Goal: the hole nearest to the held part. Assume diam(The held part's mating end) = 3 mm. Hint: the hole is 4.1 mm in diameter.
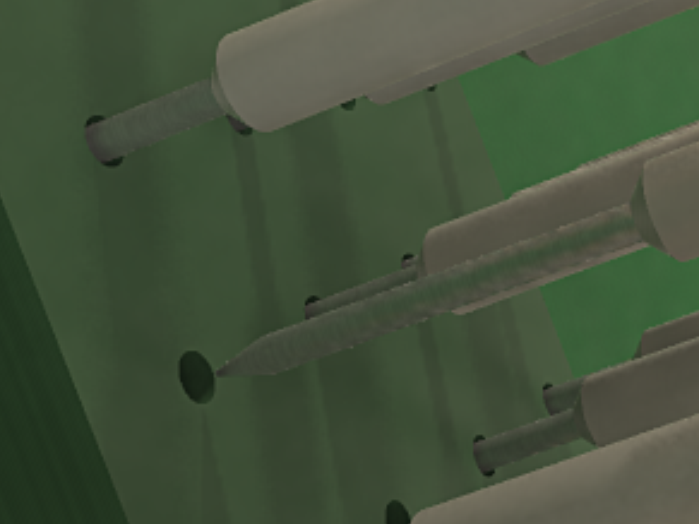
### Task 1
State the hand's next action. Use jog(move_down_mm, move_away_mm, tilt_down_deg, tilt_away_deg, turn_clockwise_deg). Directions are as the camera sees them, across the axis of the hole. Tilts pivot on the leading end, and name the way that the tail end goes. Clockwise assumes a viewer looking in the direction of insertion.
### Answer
jog(-0.3, -0.2, 0, 0, 0)

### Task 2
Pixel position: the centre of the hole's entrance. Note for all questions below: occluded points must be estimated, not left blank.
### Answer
[197, 377]

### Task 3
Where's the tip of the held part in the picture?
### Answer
[216, 374]

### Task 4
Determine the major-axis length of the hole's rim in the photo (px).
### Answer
56 px

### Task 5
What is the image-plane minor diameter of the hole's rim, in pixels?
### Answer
34 px

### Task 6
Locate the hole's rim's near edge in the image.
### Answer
[180, 383]

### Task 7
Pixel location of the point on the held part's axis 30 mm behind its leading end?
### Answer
[578, 242]

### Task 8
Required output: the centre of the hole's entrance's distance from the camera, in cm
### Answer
14.1 cm

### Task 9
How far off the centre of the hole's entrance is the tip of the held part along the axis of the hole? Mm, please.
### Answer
1.4 mm

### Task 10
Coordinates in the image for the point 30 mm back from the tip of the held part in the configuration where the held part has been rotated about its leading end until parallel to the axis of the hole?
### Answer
[577, 240]

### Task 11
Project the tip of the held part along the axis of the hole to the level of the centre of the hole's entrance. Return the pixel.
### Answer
[199, 380]

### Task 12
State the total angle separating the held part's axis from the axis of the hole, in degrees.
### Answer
0°
